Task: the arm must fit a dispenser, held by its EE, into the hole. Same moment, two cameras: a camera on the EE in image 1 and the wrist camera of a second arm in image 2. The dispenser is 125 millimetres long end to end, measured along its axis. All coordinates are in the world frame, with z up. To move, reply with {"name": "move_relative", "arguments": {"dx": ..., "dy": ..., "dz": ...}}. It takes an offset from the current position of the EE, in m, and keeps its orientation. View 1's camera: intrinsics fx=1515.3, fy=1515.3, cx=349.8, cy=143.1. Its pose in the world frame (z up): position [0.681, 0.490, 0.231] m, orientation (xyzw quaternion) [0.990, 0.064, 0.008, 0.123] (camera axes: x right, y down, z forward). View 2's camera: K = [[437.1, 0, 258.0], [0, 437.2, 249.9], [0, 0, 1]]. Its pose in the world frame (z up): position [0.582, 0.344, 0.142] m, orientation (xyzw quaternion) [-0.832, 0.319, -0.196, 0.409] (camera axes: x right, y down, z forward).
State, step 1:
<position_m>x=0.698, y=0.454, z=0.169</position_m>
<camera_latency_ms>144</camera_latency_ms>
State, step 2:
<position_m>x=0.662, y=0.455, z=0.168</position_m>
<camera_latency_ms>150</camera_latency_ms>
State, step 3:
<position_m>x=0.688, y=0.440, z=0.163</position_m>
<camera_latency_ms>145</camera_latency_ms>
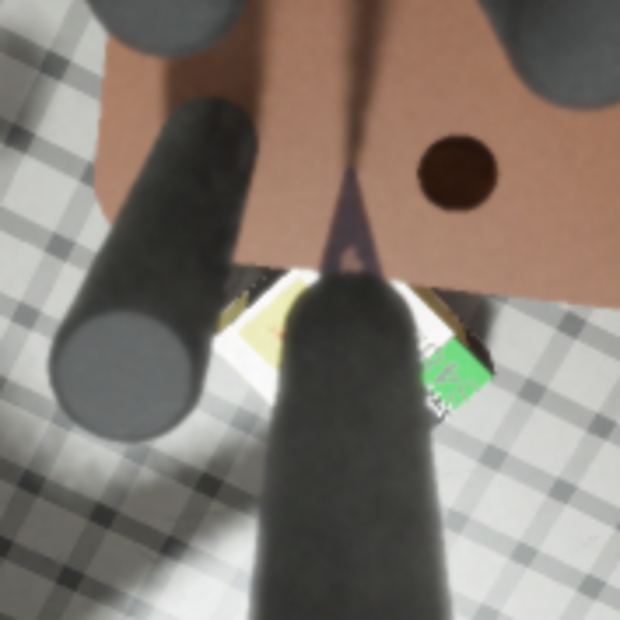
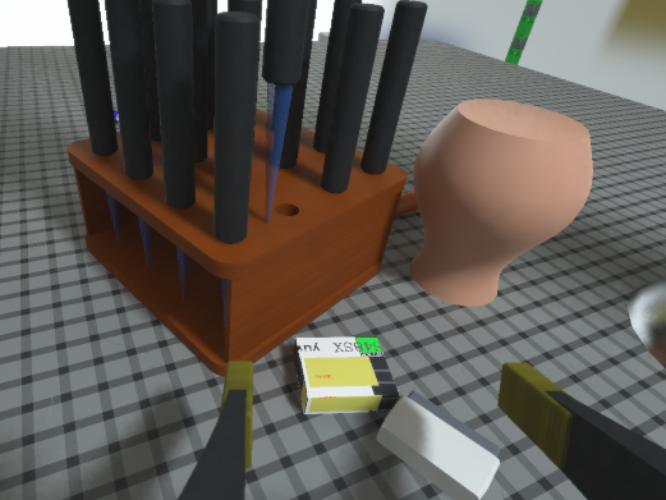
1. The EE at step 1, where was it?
x=0.698, y=0.454, z=0.169
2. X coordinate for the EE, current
0.688
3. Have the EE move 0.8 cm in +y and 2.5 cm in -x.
{"name": "move_relative", "arguments": {"dx": -0.025, "dy": 0.008, "dz": 0.000}}
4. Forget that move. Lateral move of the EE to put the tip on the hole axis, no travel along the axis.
{"name": "move_relative", "arguments": {"dx": 0.013, "dy": 0.002, "dz": 0.000}}
